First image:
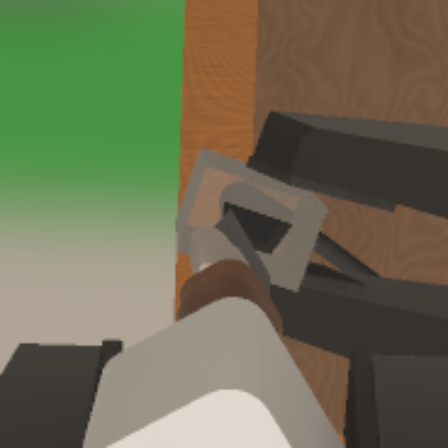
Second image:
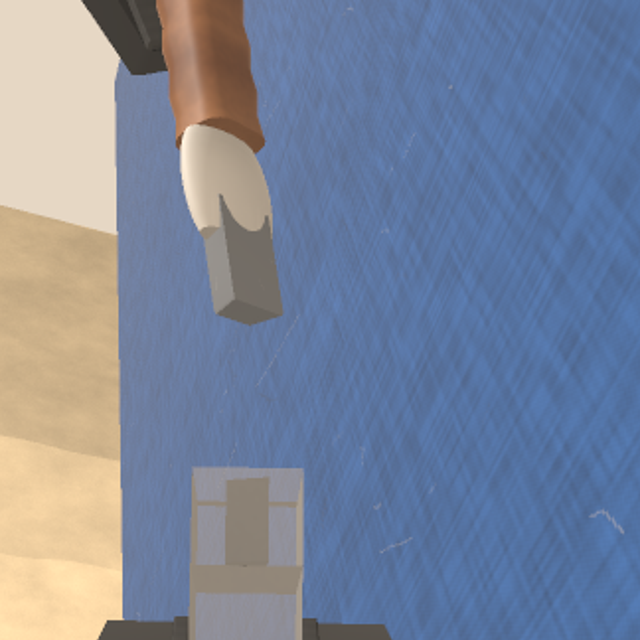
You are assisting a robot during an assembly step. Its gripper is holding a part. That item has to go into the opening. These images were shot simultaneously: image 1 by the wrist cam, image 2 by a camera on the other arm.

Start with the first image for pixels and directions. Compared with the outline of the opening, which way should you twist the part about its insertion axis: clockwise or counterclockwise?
Twist it counterclockwise.

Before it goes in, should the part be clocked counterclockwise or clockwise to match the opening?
counterclockwise

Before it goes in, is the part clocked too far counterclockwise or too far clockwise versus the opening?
clockwise

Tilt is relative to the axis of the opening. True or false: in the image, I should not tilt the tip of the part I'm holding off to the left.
False

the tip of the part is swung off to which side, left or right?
right

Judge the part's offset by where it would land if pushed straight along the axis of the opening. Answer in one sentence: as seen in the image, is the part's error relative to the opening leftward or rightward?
Its error is leftward.

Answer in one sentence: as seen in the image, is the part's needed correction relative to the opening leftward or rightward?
Its needed correction is rightward.

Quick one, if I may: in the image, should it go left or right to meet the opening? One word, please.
right

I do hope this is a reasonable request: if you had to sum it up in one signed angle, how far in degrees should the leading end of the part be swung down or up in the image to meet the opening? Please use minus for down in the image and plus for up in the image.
-8°
